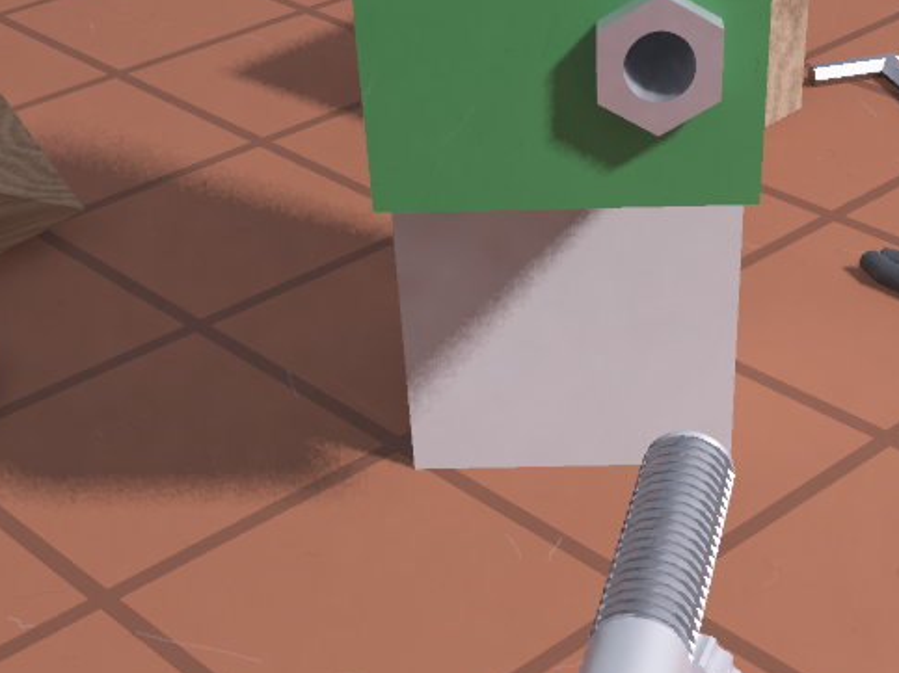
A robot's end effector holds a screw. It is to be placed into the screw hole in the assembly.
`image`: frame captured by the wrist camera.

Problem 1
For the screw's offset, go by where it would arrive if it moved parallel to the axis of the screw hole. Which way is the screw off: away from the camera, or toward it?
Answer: away

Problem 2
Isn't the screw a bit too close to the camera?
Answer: No

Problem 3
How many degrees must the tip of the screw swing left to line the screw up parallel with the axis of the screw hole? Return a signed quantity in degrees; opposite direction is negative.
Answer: 12

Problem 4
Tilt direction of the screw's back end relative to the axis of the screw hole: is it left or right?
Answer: left
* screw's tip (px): (688, 467)
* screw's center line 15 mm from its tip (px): (659, 577)
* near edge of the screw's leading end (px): (684, 428)
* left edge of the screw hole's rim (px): (623, 72)
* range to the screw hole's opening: 20.3 cm
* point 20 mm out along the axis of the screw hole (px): (669, 141)
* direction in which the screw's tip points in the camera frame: [0.21, -0.64, 0.74]

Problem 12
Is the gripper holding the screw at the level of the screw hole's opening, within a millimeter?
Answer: no
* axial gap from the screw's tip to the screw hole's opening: 70.2 mm
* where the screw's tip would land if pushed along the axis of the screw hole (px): (651, 123)
